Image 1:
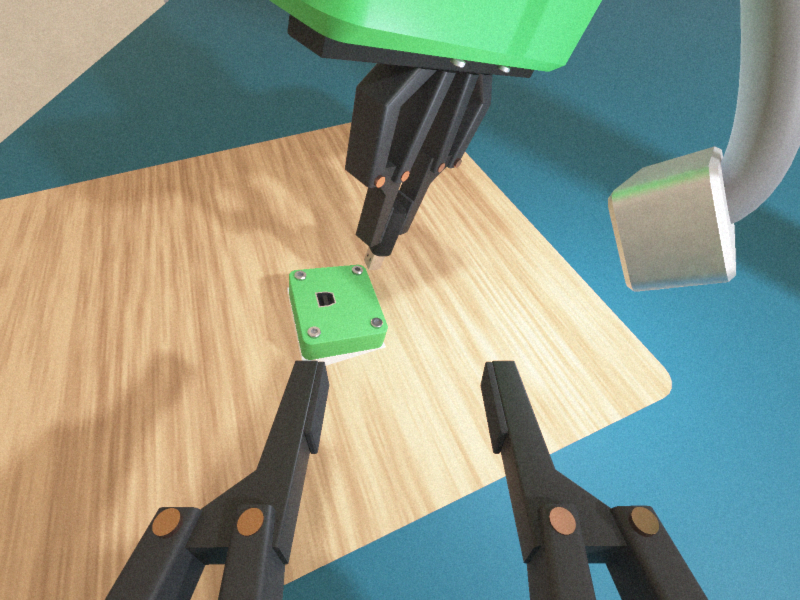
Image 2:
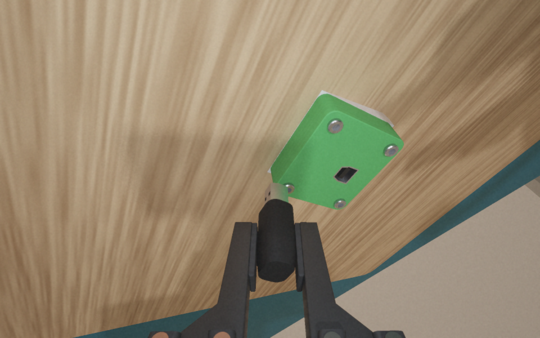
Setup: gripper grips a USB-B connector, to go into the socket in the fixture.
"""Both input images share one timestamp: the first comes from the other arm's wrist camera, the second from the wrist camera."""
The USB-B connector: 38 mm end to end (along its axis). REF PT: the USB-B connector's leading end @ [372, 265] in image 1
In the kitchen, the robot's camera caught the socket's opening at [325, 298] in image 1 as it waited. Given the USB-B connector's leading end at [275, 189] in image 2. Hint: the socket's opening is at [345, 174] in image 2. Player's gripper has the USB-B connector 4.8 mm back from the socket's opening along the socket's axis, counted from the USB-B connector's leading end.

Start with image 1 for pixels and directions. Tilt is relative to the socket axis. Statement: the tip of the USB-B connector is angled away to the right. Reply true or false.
false

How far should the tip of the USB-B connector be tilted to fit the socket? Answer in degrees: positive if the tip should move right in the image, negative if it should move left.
+7°

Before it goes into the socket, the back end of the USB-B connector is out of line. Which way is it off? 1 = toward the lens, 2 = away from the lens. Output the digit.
2

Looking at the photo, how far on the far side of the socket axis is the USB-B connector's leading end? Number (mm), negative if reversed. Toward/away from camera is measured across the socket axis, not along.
+25

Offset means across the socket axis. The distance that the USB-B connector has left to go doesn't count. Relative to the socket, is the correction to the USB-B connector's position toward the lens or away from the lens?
Toward the lens
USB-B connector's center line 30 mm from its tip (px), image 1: [389, 220]
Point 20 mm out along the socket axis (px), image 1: [329, 270]
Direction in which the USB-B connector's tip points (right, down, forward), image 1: [-0.34, 0.68, 0.65]
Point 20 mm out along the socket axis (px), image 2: [361, 208]
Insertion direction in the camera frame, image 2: [-0.14, -0.67, 0.73]
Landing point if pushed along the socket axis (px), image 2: [273, 181]
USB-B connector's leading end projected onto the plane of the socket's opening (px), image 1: [370, 271]

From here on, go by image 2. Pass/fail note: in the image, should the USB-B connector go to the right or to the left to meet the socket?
To the right

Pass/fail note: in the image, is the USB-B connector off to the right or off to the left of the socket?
Off to the left
